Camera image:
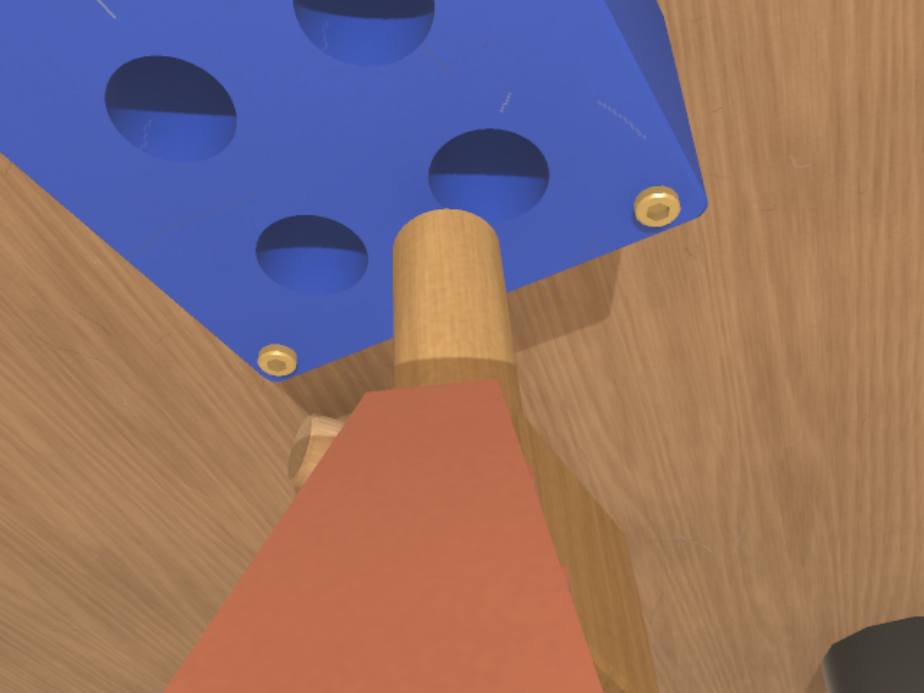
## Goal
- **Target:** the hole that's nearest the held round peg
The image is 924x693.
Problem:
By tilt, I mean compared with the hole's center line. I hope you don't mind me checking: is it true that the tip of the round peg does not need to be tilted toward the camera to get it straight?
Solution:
No

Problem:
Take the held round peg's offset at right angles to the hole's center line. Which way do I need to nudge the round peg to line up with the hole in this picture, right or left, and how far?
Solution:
Right, 5.0 mm

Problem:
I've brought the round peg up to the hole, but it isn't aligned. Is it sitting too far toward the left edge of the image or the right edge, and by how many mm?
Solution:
The left edge, 5.0 mm

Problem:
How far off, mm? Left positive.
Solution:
5.0 mm

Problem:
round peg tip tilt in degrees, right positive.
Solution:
-4

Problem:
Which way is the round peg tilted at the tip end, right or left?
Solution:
Left

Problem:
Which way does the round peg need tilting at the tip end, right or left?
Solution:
Right

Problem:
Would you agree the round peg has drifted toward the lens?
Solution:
No

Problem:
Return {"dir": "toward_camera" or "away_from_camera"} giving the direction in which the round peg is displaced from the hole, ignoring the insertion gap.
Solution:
{"dir": "away_from_camera"}
